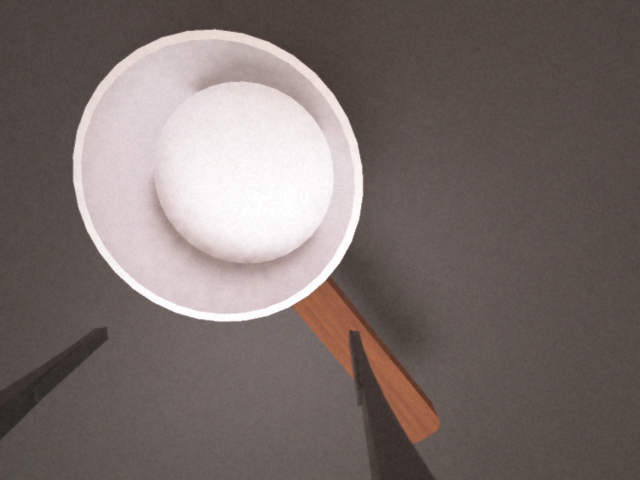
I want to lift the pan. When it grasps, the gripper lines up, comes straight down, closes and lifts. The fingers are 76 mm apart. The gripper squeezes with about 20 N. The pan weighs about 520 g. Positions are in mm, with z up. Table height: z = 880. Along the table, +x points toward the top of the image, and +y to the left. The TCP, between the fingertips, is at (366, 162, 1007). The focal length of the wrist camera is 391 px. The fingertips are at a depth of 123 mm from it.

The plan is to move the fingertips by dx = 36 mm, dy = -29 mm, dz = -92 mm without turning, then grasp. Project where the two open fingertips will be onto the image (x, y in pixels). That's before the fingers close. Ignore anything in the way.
(246, 188) and (392, 189)

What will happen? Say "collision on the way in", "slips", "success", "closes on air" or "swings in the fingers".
success

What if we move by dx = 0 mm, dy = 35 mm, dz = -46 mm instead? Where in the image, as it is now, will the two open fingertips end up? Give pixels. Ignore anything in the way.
(82, 282) and (259, 285)

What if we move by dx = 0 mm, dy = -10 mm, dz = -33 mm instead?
(177, 293) and (368, 296)
